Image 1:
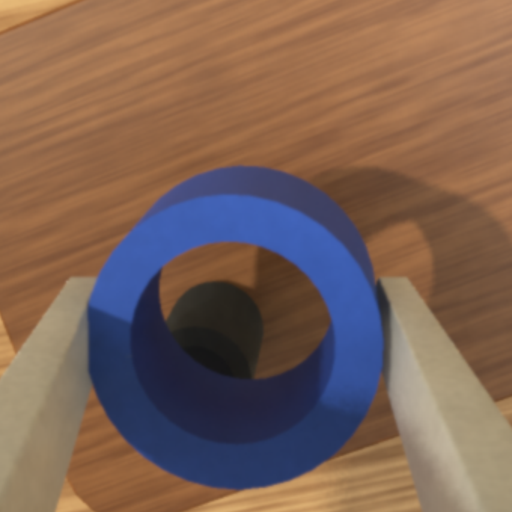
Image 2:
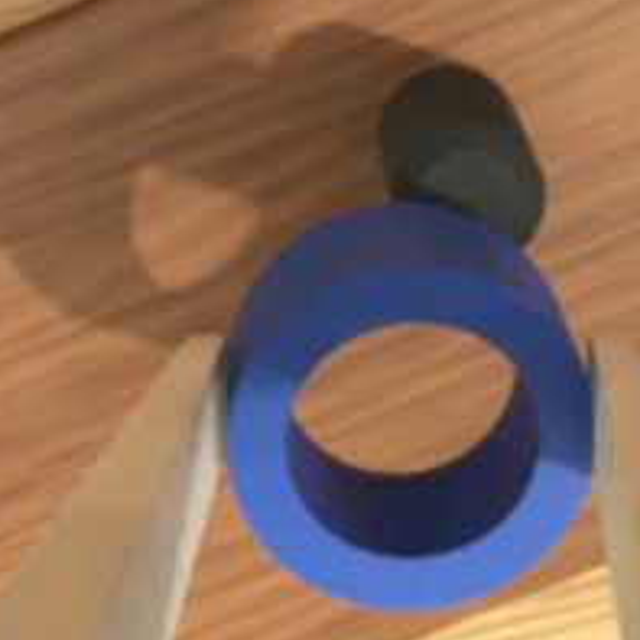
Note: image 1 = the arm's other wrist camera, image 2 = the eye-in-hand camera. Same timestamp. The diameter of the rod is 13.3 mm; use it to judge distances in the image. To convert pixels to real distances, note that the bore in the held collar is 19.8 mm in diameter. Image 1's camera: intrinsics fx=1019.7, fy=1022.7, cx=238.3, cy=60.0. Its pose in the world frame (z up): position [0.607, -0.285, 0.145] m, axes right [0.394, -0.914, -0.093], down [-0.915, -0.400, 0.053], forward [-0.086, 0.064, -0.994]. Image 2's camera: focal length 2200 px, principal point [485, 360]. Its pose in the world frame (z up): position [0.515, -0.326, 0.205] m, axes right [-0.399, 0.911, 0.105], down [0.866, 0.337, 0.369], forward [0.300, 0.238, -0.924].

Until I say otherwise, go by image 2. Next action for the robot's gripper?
Shift the held collar 9.2 mm to the right and 10.8 mm nearer to the camera. Then push it straight on.
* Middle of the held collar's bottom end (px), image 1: [246, 292]
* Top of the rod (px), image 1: [194, 386]
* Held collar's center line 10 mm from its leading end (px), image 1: [238, 321]
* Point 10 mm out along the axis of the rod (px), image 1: [181, 421]
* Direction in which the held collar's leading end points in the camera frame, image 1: [0.09, -0.06, 0.99]
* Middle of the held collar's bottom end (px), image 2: [399, 365]
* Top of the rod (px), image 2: [471, 205]
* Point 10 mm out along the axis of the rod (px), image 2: [483, 243]
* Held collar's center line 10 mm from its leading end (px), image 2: [407, 410]
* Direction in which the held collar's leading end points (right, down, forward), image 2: [-0.11, -0.36, 0.93]
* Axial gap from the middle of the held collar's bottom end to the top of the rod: 4.3 mm
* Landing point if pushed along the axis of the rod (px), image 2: [395, 346]
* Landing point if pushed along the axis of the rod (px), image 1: [249, 282]
